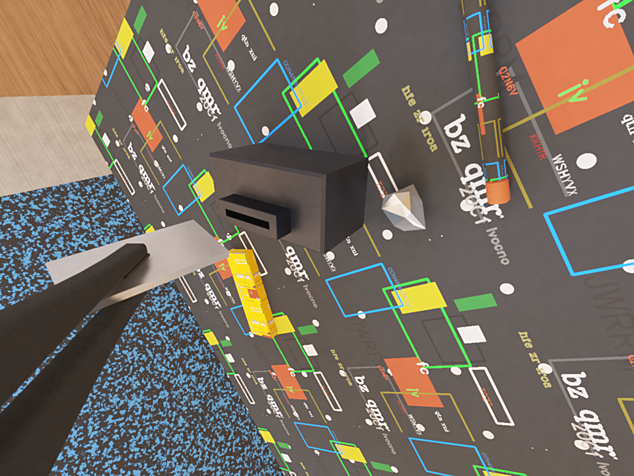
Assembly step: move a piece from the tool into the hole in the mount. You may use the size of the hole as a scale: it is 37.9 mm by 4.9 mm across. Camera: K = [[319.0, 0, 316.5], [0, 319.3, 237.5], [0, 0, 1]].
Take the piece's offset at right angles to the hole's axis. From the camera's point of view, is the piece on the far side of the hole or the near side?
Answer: The near side

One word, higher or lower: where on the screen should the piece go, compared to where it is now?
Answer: higher

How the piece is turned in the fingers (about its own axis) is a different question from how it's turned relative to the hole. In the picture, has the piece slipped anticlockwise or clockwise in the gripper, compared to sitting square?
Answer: clockwise

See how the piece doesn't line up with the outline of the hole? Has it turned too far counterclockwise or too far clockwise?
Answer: clockwise

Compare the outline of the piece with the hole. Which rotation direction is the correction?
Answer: Counterclockwise

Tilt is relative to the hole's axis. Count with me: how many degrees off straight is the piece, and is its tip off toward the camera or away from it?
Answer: 8.9 degrees, toward the camera.

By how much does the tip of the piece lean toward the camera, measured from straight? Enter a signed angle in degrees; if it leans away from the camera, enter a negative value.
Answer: 8.9°

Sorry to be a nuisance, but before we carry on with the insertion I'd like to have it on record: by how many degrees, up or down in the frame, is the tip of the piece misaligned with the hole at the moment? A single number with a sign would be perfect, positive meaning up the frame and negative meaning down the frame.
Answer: -4.8°

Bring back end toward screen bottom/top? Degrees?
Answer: Toward screen bottom, 4.8°

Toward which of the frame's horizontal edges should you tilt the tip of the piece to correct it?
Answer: Toward the top edge
